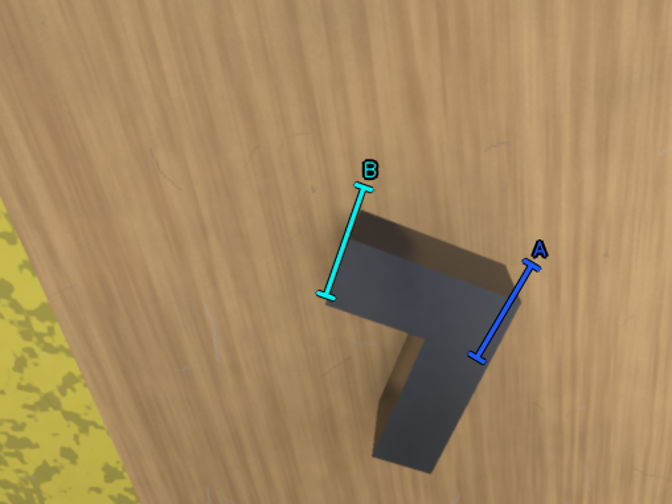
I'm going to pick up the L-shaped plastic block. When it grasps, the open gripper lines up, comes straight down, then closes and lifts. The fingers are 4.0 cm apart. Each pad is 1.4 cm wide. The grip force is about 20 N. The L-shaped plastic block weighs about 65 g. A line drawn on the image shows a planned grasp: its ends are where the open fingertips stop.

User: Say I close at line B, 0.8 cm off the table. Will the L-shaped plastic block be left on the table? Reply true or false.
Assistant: false
